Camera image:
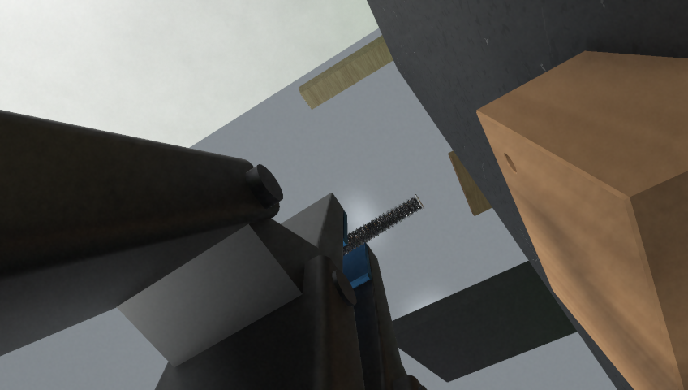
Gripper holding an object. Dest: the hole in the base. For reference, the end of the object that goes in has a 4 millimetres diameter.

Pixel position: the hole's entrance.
(510, 163)
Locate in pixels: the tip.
(420, 201)
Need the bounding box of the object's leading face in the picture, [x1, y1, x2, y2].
[415, 193, 425, 208]
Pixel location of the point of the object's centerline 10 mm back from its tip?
(380, 224)
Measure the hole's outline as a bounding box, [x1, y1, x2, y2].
[504, 153, 516, 172]
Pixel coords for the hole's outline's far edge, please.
(507, 164)
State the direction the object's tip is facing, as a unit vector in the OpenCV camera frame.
[0.84, -0.52, -0.16]
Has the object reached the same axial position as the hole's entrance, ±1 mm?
No
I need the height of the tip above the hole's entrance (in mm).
19
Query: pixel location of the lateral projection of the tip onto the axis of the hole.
(423, 207)
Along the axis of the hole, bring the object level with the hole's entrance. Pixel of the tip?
(503, 158)
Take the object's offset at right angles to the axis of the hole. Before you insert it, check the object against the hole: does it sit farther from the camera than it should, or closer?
Farther
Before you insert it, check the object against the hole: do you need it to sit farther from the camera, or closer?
Closer
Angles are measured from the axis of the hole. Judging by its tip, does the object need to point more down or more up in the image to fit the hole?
down
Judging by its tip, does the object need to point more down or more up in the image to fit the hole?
down
